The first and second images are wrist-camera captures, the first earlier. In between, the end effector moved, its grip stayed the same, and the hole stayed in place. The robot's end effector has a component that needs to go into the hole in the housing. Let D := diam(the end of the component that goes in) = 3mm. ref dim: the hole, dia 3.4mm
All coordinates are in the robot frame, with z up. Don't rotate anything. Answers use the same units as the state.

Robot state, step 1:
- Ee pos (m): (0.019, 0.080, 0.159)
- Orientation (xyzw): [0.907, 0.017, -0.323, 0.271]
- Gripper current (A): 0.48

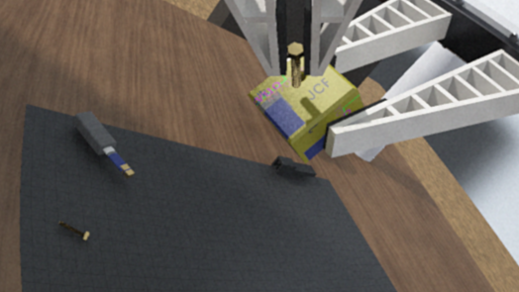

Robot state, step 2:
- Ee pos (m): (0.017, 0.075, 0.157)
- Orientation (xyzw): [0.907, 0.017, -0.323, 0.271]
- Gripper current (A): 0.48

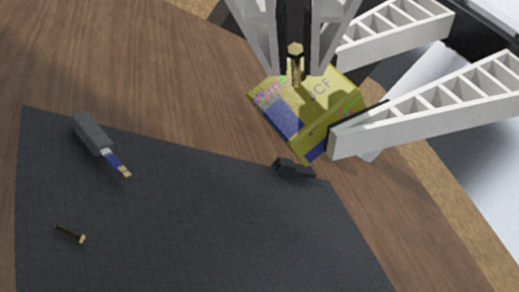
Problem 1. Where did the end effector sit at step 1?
(0.019, 0.080, 0.159)

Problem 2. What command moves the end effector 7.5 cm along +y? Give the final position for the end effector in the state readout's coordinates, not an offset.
(0.017, 0.150, 0.157)
